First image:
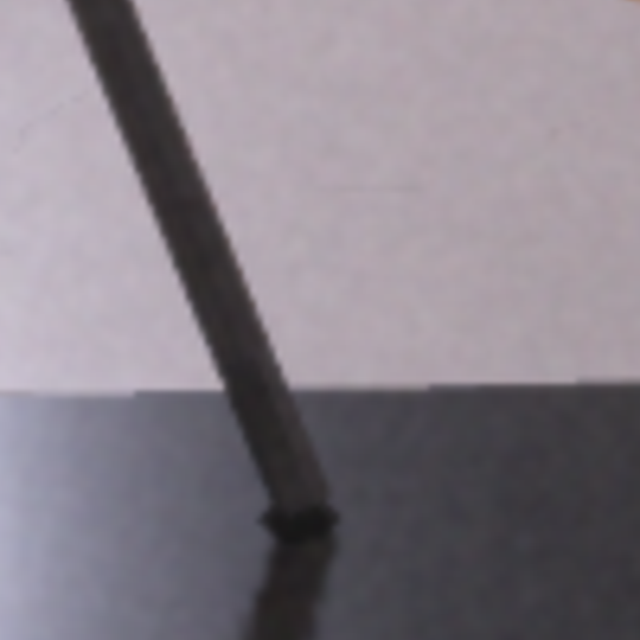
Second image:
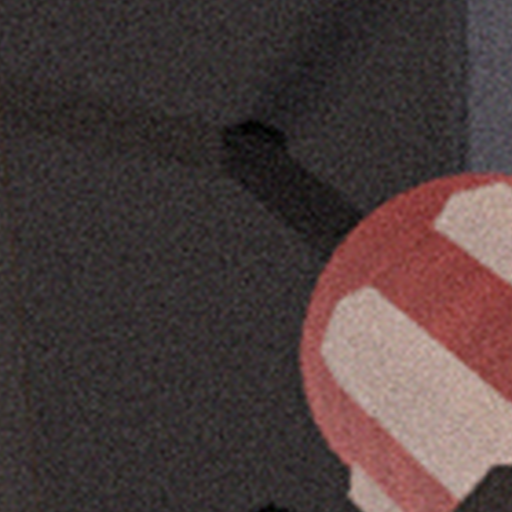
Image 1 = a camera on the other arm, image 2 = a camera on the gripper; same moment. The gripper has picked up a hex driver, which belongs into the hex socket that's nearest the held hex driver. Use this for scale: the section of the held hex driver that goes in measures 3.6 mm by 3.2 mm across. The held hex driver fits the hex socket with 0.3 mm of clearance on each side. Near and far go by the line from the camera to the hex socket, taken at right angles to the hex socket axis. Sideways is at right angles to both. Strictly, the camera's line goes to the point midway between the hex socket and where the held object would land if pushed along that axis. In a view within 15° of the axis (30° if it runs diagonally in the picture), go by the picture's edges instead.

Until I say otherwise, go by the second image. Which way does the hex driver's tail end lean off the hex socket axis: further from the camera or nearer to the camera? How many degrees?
Nearer, 28 deg
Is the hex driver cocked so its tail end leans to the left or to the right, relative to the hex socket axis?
Right
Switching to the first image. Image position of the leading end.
(304, 506)
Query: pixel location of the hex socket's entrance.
(300, 519)
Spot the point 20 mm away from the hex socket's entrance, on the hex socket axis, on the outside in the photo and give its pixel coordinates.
(296, 246)
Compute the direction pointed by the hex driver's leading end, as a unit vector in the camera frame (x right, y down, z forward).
[0.38, 0.90, 0.19]
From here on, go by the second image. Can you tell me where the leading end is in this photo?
(250, 158)
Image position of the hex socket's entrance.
(252, 147)
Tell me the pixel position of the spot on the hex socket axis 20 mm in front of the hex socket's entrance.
(195, 325)
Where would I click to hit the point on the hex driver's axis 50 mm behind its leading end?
(471, 340)
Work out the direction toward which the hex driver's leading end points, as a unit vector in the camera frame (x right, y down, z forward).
[-0.46, -0.17, 0.87]
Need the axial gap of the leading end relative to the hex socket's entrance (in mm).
1.0 mm
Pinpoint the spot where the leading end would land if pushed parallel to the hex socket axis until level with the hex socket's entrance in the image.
(252, 150)
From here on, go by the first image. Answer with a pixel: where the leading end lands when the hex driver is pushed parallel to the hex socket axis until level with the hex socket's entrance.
(304, 519)
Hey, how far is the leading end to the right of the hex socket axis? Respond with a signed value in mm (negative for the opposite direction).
0.3
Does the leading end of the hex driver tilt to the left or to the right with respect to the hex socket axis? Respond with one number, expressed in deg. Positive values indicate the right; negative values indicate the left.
21
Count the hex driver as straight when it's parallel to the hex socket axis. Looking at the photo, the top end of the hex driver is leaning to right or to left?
left
